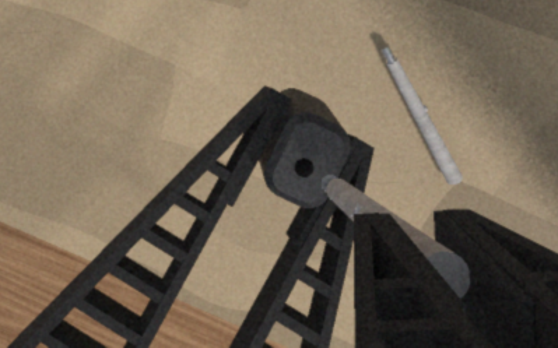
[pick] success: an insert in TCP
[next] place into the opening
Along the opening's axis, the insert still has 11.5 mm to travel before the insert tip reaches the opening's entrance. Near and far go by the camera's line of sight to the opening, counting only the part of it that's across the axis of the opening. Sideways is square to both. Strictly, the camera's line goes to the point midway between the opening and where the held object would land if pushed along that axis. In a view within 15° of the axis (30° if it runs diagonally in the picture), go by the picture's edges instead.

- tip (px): (330, 183)
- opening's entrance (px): (304, 167)
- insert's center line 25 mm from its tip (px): (362, 210)
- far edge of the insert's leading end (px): (334, 192)
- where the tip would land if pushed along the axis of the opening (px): (321, 167)
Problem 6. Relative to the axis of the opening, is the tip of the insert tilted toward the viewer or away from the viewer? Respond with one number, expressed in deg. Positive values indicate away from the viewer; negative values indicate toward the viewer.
5
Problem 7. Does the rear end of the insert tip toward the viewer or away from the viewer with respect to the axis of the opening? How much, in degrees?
toward, 5°
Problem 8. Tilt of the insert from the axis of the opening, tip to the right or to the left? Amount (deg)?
left, 7°
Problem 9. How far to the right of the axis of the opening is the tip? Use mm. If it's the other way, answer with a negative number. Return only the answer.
3.5
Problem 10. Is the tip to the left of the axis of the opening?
no
